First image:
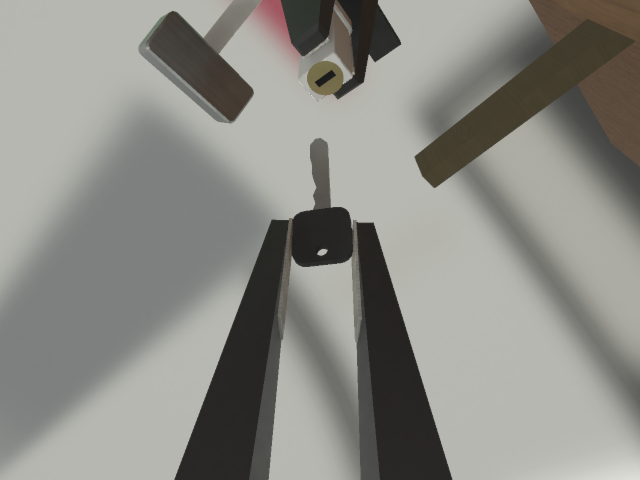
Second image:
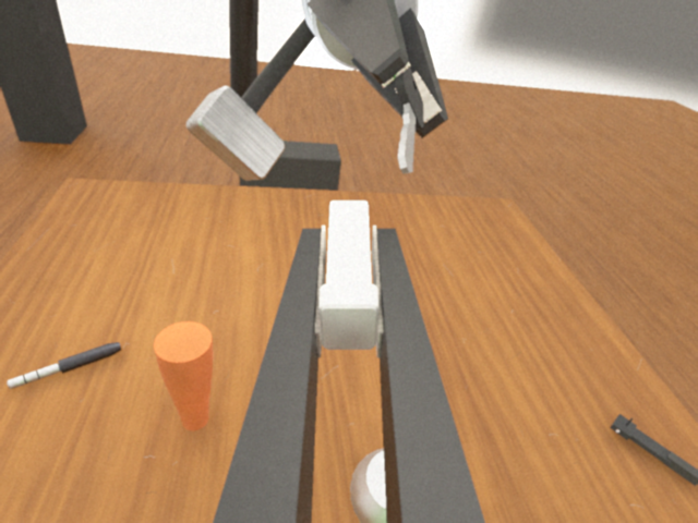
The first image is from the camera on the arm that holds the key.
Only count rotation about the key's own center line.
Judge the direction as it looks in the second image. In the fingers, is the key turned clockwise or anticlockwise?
Clockwise
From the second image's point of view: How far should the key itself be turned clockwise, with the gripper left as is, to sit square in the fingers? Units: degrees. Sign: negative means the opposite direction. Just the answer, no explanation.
-11.6
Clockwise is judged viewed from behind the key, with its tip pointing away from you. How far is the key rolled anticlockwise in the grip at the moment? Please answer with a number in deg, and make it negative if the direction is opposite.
11.6
